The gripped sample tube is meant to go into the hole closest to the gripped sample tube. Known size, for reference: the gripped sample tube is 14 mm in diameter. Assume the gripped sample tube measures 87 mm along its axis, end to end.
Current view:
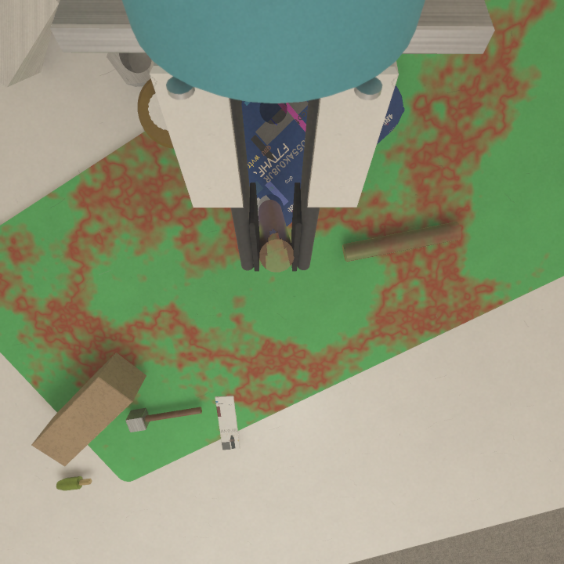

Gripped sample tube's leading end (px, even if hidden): (270, 211)
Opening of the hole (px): (270, 207)
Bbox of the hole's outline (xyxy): [258, 194, 283, 219]
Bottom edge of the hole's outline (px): (270, 219)
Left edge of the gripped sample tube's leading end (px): (259, 211)
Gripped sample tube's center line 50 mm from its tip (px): (273, 232)
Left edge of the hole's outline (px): (257, 207)
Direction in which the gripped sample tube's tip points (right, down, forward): [-0.06, -0.37, 0.93]
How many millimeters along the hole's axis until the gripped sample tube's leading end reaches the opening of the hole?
Hard to tell from nearly end-on: about 8 to 35 mm. A side view would help.
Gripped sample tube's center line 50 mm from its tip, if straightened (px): (268, 230)
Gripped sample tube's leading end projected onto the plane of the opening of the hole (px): (270, 205)
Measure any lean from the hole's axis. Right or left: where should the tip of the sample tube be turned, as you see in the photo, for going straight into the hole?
right
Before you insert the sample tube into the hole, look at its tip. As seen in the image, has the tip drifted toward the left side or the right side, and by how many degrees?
The left side, 3 degrees
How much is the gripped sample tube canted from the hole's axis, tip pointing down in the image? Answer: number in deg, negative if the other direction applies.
-1
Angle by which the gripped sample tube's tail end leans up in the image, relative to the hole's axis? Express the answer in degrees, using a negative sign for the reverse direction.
-1
